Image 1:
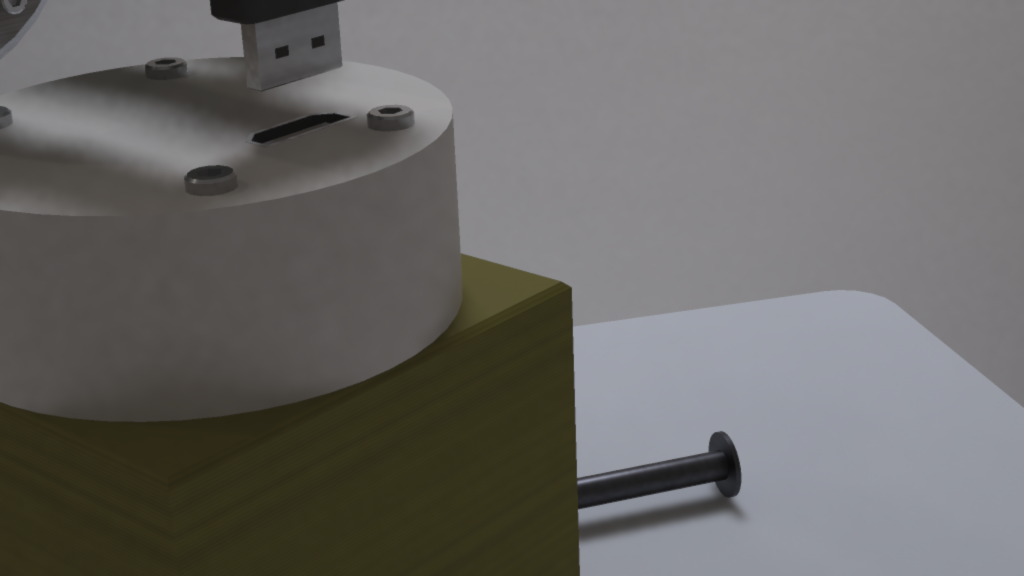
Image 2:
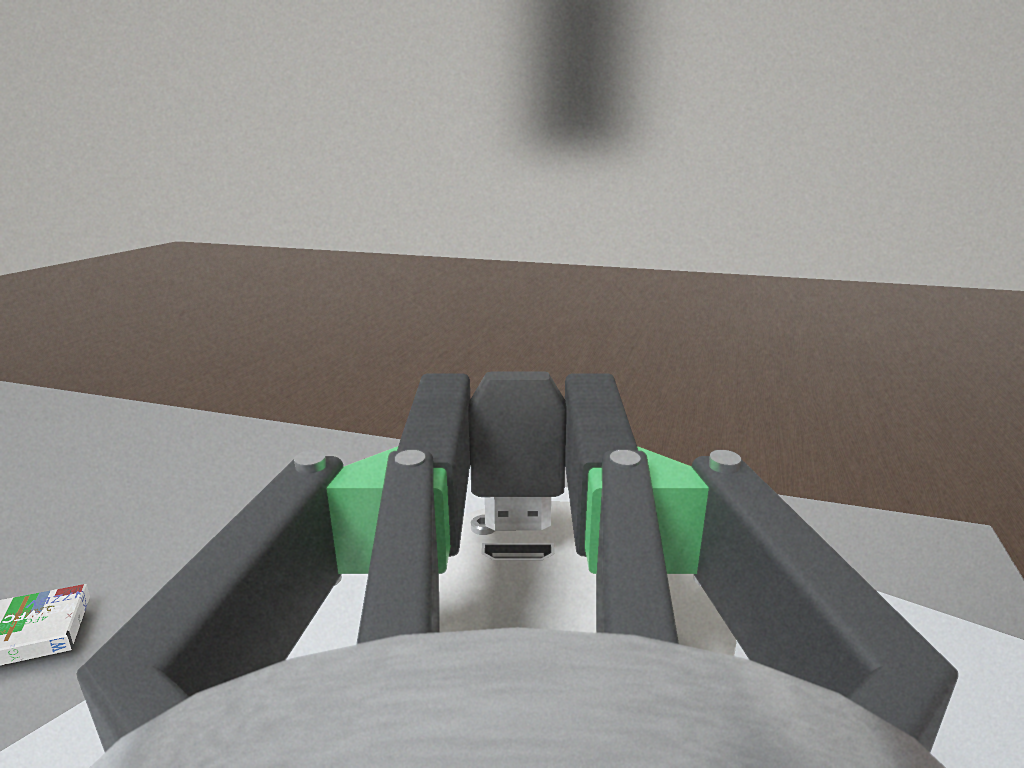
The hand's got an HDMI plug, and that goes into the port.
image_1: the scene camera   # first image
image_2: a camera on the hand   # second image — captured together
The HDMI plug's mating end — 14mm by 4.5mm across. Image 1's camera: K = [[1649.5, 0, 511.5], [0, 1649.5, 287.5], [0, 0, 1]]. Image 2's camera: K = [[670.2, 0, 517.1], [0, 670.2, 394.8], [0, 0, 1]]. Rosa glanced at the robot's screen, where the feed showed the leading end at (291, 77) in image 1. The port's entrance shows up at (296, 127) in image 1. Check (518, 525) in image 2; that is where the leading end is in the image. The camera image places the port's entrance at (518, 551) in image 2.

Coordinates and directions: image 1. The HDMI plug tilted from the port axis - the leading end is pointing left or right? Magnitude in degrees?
0°

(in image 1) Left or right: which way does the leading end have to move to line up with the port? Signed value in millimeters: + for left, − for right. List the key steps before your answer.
Leading end at (291, 77), port at (296, 127)
Gap along the axis ≈ 6.7 mm
Pushed straight in, it lands at (295, 127)
Its miss has a component of 1.1 px left
Scale that way ≈ 7.77 px/mm
Offset = 1.1 / 7.77 = 0.1 mm
Final answer: -0.1
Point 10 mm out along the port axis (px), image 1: (289, 52)
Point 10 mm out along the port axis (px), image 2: (518, 511)
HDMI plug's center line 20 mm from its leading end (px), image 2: (517, 440)
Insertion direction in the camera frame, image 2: [0.00, 0.93, 0.37]
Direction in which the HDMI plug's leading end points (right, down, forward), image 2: [0.01, 0.93, 0.37]
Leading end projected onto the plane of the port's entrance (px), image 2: (518, 552)
